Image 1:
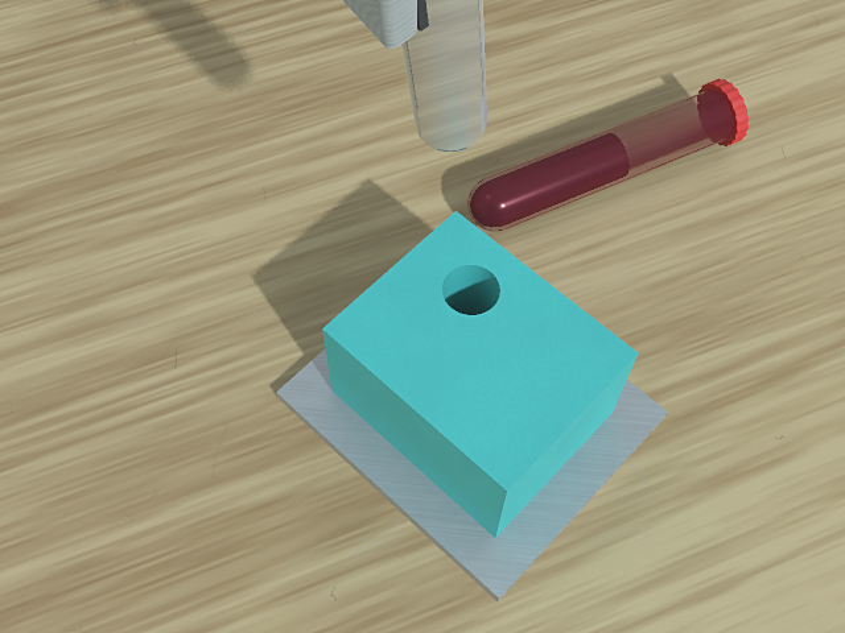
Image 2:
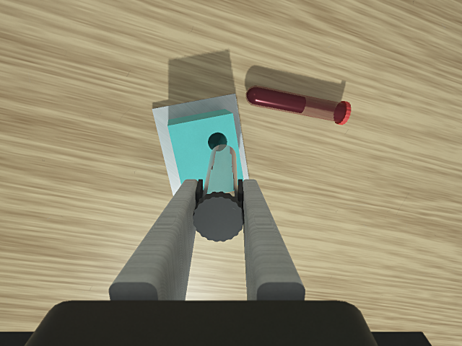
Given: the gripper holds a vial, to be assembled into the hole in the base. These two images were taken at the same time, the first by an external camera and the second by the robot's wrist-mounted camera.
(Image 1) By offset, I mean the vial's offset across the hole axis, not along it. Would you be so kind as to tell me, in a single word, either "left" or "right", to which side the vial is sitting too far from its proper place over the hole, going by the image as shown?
left

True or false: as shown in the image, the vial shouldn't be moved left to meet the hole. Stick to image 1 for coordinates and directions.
True

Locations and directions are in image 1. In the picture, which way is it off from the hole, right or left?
left

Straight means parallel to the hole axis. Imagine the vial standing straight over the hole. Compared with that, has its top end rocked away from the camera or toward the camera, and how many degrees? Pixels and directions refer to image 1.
Toward the camera, 10 degrees.

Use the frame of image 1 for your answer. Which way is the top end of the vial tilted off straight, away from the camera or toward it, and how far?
Toward the camera, 10 degrees

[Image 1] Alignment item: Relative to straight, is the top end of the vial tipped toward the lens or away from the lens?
The top end is tipped 10° toward the lens.

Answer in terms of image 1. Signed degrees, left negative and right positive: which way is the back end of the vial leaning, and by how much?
-4°

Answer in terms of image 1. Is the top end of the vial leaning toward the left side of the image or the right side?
Left side

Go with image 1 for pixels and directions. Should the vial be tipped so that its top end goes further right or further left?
right
